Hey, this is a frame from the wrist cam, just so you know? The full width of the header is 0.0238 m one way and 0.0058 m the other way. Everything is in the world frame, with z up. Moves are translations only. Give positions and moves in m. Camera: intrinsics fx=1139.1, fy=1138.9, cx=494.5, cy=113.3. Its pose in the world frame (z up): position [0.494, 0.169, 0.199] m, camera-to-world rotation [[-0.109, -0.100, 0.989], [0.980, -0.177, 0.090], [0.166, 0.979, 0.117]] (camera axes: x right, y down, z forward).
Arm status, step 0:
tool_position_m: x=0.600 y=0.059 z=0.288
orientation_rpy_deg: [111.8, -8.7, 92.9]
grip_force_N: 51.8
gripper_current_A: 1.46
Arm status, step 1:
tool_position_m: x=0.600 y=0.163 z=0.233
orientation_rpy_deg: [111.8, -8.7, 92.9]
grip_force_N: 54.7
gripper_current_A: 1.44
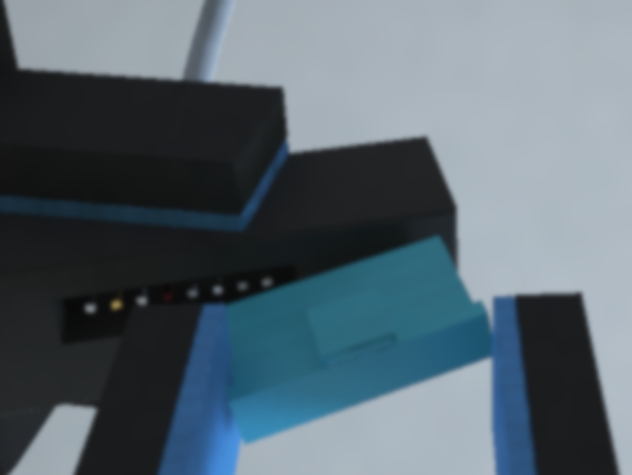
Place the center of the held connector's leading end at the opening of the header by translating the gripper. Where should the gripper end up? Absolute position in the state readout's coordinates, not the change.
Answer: x=0.600 y=0.147 z=0.232
